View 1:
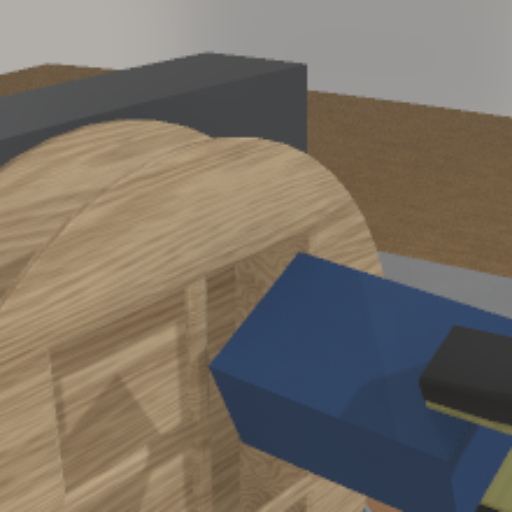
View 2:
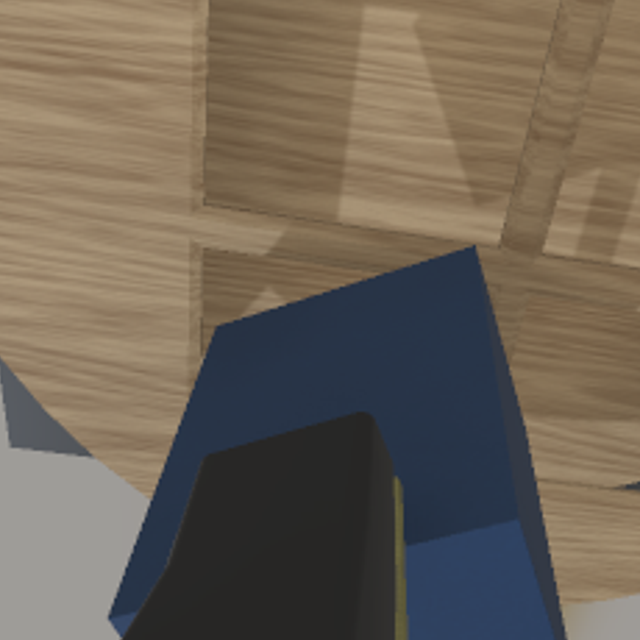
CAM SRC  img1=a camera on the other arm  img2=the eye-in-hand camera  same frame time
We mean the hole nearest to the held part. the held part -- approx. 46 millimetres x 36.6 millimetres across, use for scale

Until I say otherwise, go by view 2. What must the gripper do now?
Swing the held part's tail end 3.8° away from the camera, pivoting on its tip. Turn it 27.2° clockwise, as seen from its tail end. Move the held part 7.9 mm left and 3.9 mm away from the camera. Then slide it straight in.

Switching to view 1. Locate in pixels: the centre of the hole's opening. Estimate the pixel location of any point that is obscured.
(264, 319)

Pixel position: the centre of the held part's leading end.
(270, 348)

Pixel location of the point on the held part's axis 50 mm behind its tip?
(419, 403)

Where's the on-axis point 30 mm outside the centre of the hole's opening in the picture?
(348, 344)

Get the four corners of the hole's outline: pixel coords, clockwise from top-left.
(208, 280), (313, 233), (311, 351), (212, 411)

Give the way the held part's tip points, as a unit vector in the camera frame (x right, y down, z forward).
[-0.83, -0.28, 0.49]

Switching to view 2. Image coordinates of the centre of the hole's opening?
(333, 371)

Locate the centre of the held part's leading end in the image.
(376, 379)

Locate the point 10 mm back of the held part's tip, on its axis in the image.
(374, 407)

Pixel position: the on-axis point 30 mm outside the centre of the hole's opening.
(324, 470)

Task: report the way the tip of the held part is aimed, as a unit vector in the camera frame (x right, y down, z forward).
[0.03, -0.62, 0.79]

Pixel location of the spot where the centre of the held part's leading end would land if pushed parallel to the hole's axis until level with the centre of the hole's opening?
(377, 356)

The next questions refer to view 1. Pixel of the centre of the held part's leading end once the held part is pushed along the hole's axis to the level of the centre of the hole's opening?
(249, 341)
